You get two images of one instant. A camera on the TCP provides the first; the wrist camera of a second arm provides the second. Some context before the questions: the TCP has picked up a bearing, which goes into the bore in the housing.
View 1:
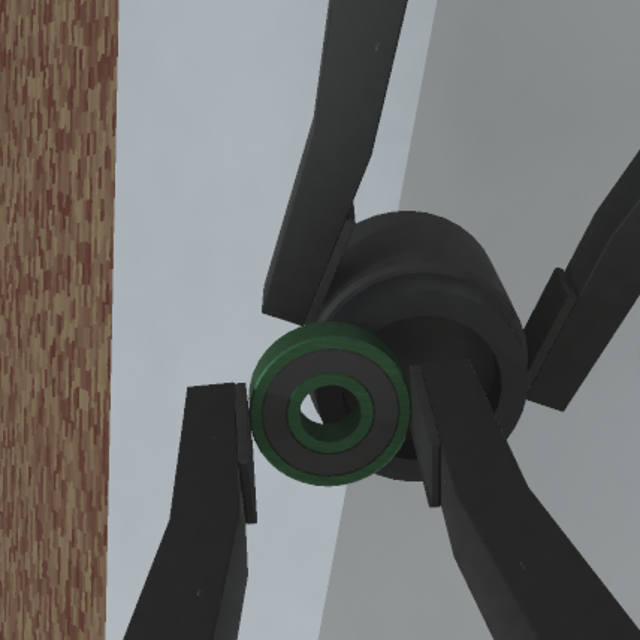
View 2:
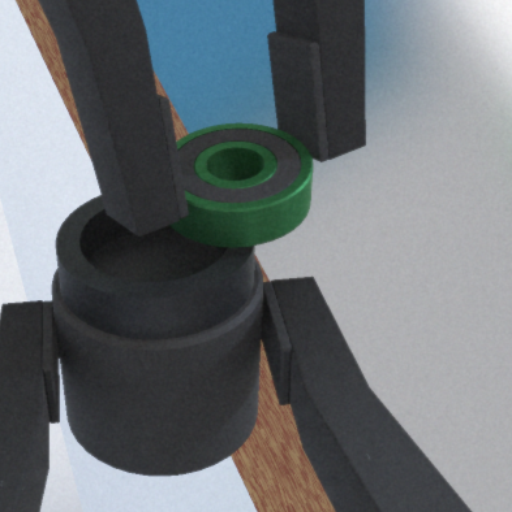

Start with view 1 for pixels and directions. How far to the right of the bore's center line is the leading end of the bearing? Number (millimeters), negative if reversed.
-14
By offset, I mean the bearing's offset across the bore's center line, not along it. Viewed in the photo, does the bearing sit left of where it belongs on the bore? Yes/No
Yes
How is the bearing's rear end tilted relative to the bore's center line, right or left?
Right
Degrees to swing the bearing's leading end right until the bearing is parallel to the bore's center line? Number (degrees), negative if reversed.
3
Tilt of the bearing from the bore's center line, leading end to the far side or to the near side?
Far side
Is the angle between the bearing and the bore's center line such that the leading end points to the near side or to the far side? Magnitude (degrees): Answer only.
Far side, 3°
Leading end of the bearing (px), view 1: [326, 396]
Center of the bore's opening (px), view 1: [421, 390]
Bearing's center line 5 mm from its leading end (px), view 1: [329, 408]
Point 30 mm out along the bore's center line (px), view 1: [444, 485]
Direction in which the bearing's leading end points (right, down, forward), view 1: [0.03, -0.40, 0.92]
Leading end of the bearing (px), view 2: [235, 200]
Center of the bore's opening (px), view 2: [154, 236]
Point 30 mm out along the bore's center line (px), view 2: [146, 58]
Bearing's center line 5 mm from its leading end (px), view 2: [235, 174]
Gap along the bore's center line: 2 mm
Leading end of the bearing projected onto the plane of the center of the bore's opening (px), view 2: [234, 212]
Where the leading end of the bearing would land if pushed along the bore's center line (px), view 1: [326, 390]
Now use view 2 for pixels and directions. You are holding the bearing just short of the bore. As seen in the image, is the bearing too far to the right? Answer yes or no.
Yes
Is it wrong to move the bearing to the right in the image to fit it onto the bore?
Yes
